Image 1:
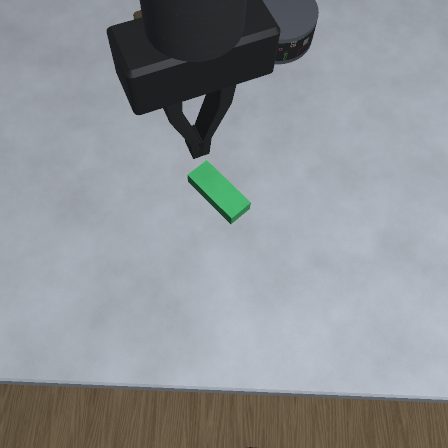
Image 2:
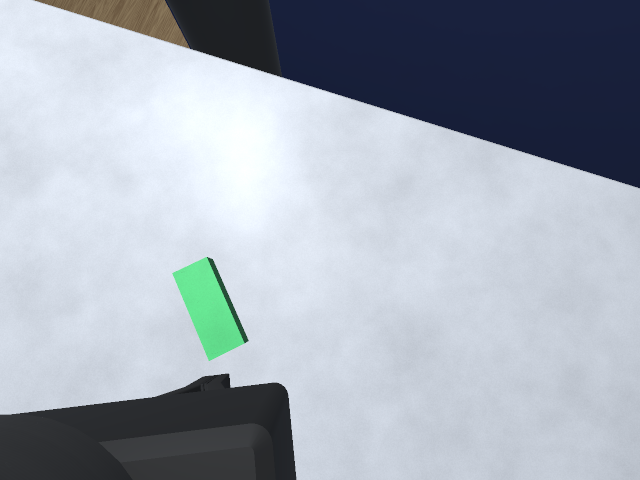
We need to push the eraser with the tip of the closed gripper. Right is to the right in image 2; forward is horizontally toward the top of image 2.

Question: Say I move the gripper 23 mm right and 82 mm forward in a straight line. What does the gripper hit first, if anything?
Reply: The eraser
